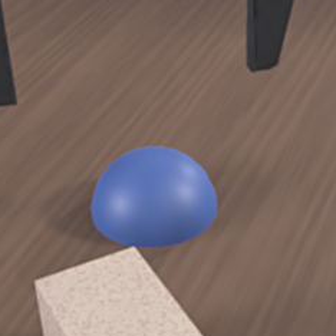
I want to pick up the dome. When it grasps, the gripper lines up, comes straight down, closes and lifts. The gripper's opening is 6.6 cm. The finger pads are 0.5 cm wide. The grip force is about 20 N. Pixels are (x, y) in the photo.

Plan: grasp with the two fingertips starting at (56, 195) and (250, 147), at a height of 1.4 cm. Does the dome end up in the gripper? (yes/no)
no
